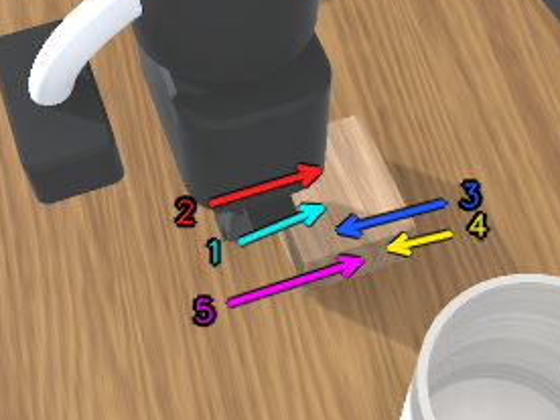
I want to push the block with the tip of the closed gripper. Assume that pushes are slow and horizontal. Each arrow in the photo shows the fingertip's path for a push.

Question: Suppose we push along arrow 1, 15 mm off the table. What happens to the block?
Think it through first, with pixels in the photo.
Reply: The push goes from (240, 241) to (320, 208).
In the photo, it goes mostly right.
The center of mass is at (332, 202).
The push's line passes through the center of mass.
Pushing right, through the center of mass, slides it with almost no turn.
Answer: It slides along with almost no turn.
